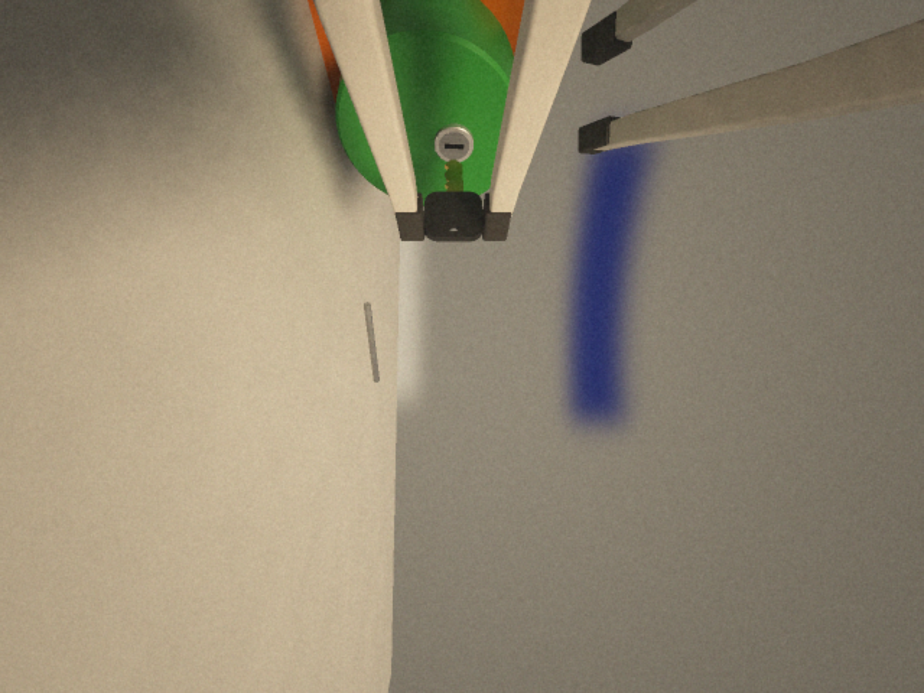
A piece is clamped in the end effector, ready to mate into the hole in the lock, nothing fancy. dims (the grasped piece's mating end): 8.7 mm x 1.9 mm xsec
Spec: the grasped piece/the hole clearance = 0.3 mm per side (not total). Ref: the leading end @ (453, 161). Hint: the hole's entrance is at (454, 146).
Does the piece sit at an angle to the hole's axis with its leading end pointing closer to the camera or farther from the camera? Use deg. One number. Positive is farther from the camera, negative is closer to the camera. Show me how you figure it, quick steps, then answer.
Leading end at (453, 161)
30 mm back along its center line: (453, 211)
If it were straight, that would be at (453, 211)
The difference has a component of 0.0 px farther from the camera
At about 1.7 px/mm, that's 0.0 / 1.7 = 0.0 mm
Its rear end leans asin(0.0 / 30) = 0° that way
=> 0
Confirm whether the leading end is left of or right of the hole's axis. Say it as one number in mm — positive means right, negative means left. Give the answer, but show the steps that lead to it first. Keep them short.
Leading end at (453, 161), hole at (454, 146)
Gap along the axis ≈ 10.7 mm
Pushed straight in, it lands at (453, 145)
Its miss has a component of 1.0 px left
Scale that way ≈ 2.1 px/mm
Offset = 1.0 / 2.1 = 0.5 mm
=> -0.5
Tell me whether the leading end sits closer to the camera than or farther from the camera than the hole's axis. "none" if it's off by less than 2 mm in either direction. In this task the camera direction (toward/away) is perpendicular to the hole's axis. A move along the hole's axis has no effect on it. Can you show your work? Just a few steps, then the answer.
Leading end at (453, 161), hole at (454, 146)
Gap along the axis ≈ 10.7 mm
Pushed straight in, it lands at (453, 145)
Its miss has a component of 1.2 px closer to the camera
Scale that way ≈ 1.91 px/mm
Offset = 1.2 / 1.91 = 0.6 mm
=> none
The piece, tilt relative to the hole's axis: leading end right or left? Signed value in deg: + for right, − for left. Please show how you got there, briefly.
Leading end at (453, 161)
30 mm back along its center line: (453, 211)
If it were straight, that would be at (453, 211)
The difference has a component of 0.0 px left
At about 2.31 px/mm, that's 0.0 / 2.31 = 0.0 mm
Its rear end leans asin(0.0 / 30) = 0° that way
=> 0
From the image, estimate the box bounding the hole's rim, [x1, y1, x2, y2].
[444, 143, 464, 149]
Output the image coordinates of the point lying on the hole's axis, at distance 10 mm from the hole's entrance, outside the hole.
(454, 161)
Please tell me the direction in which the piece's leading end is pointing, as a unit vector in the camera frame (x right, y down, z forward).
[-0.01, -0.93, 0.38]
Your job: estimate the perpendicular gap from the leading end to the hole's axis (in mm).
0.8
